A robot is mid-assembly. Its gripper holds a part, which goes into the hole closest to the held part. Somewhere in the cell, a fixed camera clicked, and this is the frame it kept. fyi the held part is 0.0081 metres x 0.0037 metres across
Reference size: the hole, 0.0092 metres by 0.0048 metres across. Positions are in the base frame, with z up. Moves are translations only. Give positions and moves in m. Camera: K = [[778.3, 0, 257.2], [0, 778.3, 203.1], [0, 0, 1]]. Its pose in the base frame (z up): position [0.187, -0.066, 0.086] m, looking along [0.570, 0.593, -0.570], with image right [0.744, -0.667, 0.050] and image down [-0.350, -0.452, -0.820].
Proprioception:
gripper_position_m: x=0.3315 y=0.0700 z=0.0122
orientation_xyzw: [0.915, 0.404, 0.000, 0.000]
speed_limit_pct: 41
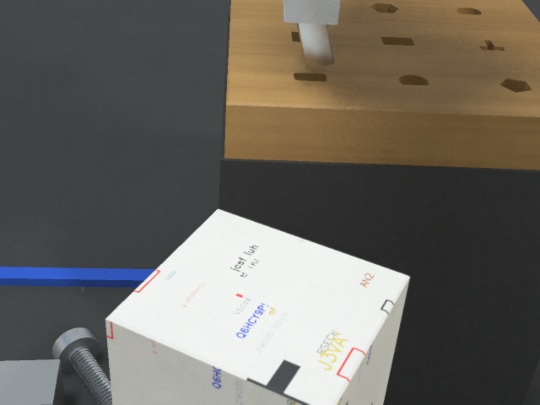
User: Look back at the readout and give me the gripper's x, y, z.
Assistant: x=0.3315 y=0.0700 z=0.0122
